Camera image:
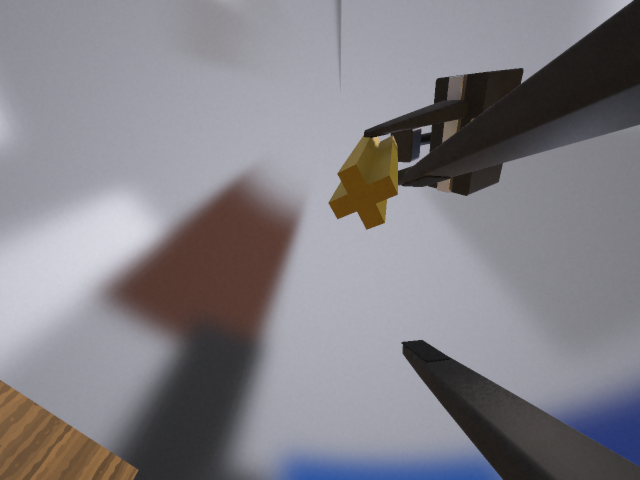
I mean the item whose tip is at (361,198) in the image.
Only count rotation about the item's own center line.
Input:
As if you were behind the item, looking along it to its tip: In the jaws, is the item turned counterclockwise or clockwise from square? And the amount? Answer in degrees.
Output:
24° clockwise
